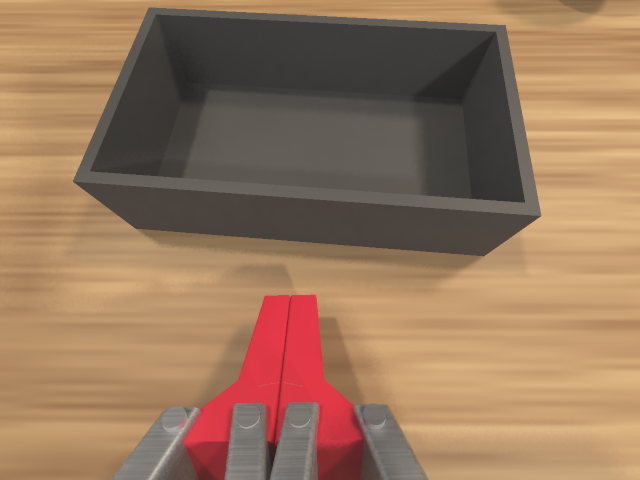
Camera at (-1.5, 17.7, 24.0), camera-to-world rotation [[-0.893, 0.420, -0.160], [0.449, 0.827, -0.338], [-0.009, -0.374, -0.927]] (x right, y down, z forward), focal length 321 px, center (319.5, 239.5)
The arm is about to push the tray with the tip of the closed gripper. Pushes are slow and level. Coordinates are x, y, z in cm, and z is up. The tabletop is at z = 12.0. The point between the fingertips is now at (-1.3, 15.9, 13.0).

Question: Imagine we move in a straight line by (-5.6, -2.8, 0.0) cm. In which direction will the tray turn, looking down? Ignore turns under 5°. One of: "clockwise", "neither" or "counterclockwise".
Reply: counterclockwise

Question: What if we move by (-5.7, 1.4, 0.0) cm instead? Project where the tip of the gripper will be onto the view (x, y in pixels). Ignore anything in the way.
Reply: (457, 279)

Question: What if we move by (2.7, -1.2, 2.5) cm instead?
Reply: (172, 311)

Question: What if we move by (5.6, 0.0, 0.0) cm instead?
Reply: (124, 404)

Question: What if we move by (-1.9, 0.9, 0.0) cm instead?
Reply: (356, 317)

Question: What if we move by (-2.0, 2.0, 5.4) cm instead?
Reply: (422, 327)

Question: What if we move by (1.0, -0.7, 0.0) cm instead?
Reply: (254, 313)
